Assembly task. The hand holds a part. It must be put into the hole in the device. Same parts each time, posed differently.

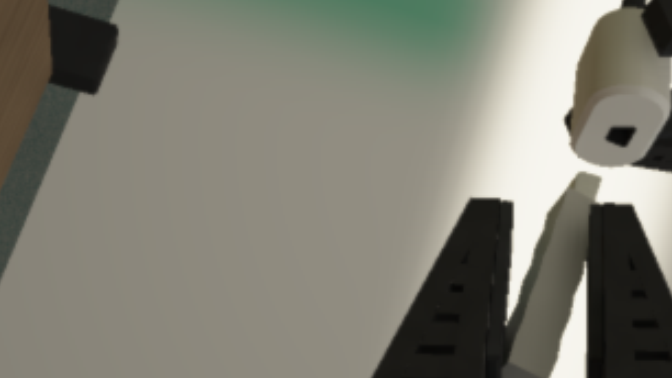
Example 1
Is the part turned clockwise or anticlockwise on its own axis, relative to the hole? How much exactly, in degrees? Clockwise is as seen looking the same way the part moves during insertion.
clockwise, 10 deg
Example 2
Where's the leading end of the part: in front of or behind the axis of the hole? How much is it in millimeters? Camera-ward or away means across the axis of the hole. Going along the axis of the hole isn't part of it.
in front, 10.8 mm
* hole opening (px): [619, 135]
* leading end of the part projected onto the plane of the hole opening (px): [591, 94]

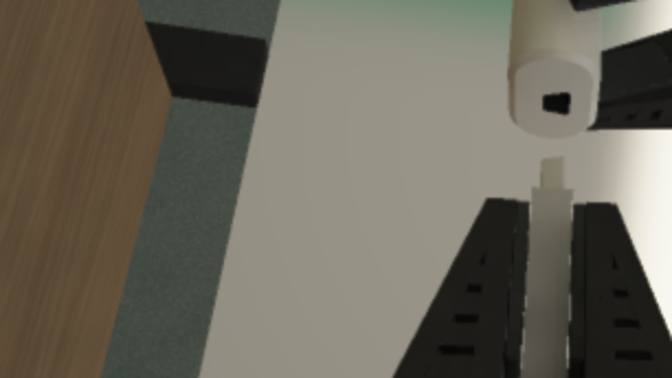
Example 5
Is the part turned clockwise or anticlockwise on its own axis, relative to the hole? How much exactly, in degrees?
0 deg
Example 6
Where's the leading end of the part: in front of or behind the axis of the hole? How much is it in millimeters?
0.0 mm
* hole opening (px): [556, 103]
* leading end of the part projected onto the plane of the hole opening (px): [556, 103]

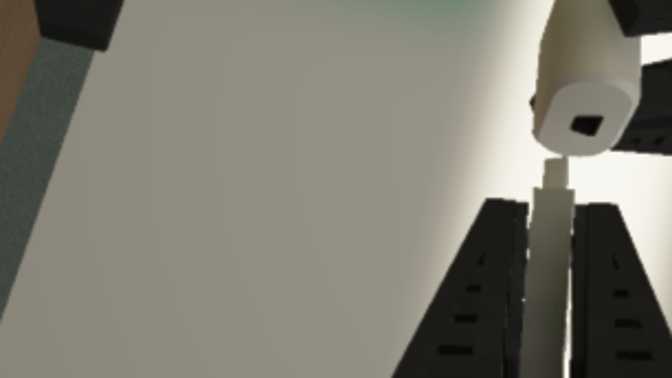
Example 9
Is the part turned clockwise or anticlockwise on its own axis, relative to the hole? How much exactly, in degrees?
anticlockwise, 13 deg
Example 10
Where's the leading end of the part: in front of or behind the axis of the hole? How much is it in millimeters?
behind, 0.3 mm
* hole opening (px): [585, 124]
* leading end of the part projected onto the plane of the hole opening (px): [559, 124]

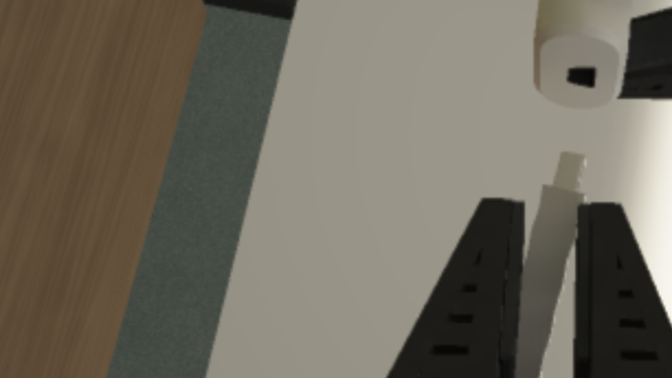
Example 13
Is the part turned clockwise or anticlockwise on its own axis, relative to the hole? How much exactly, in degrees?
0 deg
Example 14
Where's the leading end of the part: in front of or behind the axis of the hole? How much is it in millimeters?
0.0 mm
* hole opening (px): [581, 76]
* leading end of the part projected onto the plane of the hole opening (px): [581, 76]

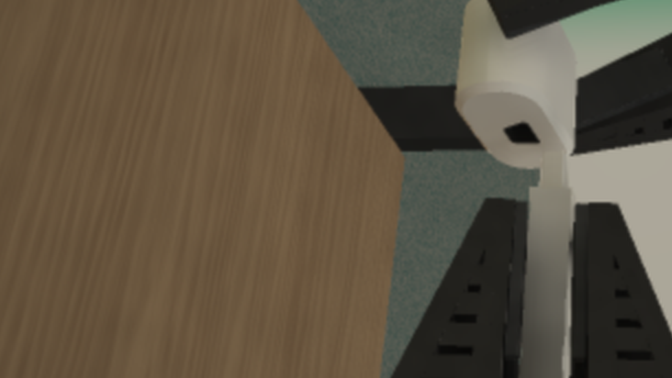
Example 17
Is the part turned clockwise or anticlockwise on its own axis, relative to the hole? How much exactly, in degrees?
clockwise, 11 deg
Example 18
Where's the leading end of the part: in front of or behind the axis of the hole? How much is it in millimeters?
in front, 0.8 mm
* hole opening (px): [520, 134]
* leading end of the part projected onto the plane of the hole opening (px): [556, 133]

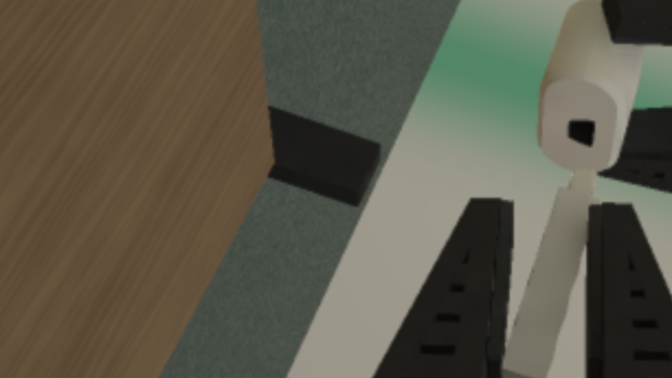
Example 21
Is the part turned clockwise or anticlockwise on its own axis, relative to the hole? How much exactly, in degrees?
clockwise, 8 deg
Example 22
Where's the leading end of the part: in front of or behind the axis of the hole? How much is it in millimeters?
in front, 2.5 mm
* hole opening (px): [581, 131]
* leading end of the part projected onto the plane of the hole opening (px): [599, 126]

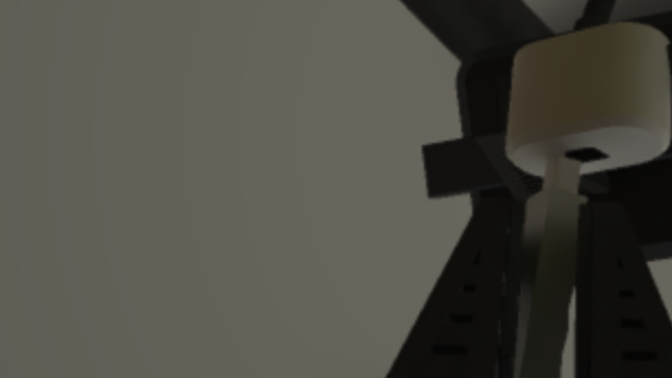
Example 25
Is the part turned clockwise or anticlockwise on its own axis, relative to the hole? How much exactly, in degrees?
anticlockwise, 32 deg
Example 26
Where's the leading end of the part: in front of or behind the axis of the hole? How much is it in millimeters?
behind, 1.7 mm
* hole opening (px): [584, 155]
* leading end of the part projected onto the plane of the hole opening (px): [562, 159]

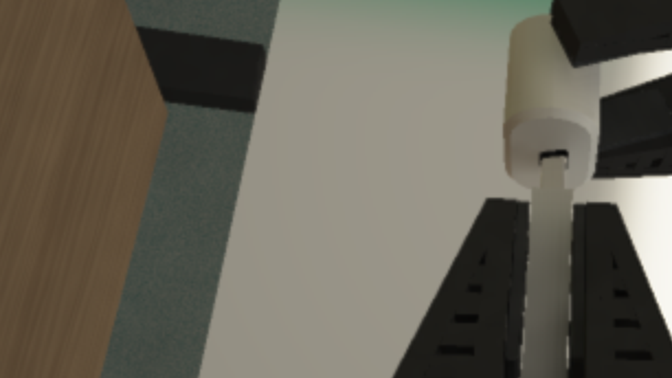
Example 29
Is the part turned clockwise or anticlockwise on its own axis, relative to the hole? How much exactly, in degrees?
0 deg
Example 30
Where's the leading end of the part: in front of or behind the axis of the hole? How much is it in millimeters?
in front, 0.1 mm
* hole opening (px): [553, 159]
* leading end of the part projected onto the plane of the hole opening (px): [553, 159]
